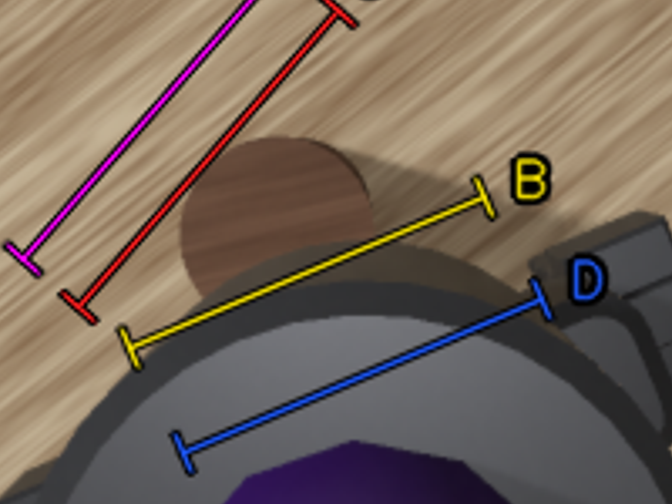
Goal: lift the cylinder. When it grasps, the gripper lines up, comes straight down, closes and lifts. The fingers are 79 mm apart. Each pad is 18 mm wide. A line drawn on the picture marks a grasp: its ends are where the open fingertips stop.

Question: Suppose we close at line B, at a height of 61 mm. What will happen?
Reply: It's held firmly, and lifts cleanly.
